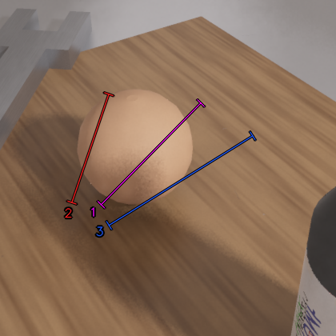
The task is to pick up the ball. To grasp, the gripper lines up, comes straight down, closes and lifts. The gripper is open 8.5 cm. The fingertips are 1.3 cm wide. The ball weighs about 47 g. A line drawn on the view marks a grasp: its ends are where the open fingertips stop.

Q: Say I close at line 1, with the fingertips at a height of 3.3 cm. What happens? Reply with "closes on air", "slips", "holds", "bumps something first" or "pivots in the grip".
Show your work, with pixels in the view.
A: Open fingertips: [101, 204] and [200, 103]
Way in: clear.
The fingers overlap it by 1.9 cm from their tips.
Width at the pads: 4.8 cm
Once gripped, the pads press on it about 20° from head-on.
Weight: about 47 g
Center of mass: [135, 146], 1.3 cm horizontally from the middle of where it's gripped
The pads can hold that.
Answer: holds
